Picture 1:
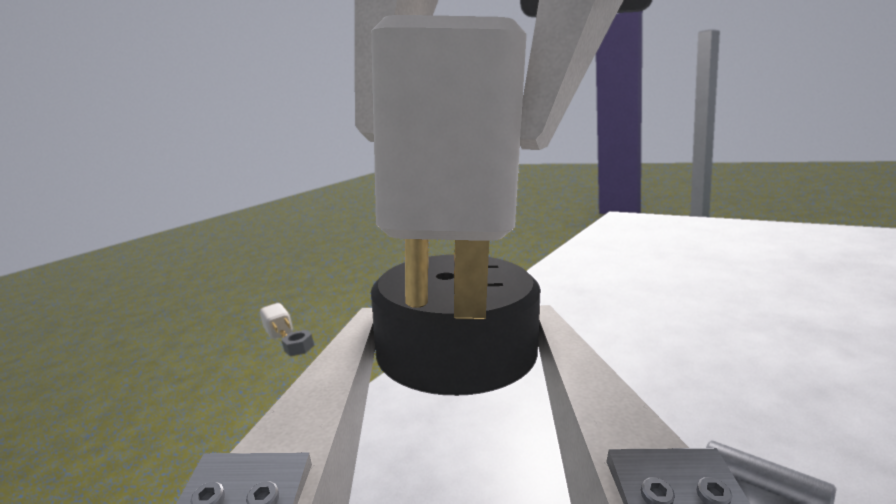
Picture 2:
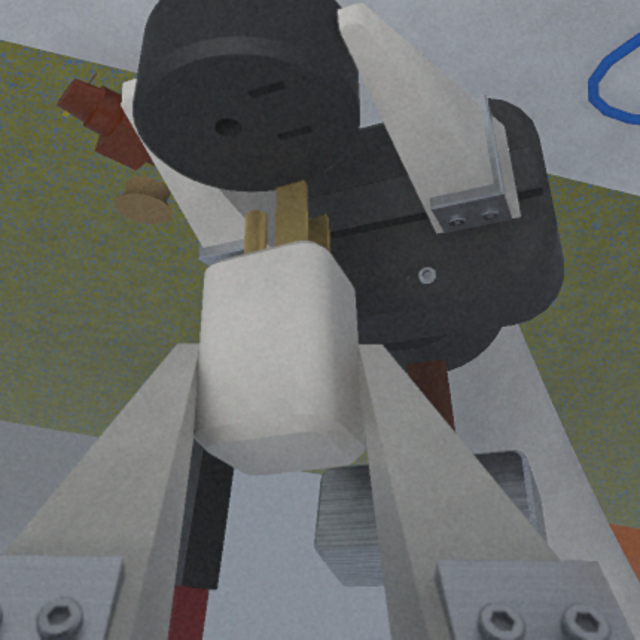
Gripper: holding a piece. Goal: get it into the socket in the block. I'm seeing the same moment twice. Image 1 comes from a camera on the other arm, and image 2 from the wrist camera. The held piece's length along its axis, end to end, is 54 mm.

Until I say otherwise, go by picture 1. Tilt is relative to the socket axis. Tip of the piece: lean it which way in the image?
Right

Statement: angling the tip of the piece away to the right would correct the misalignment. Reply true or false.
true

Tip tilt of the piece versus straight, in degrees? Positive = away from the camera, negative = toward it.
-2.4°

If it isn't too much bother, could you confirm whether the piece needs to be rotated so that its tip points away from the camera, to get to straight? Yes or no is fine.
Yes

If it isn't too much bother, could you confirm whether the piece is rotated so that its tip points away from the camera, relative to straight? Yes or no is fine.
No

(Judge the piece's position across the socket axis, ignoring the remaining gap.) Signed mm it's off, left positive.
6 mm

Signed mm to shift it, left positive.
-6 mm

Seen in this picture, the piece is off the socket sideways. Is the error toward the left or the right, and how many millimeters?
Toward the left, 6 mm

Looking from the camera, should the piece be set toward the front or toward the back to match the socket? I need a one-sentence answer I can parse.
It should be set toward the back.
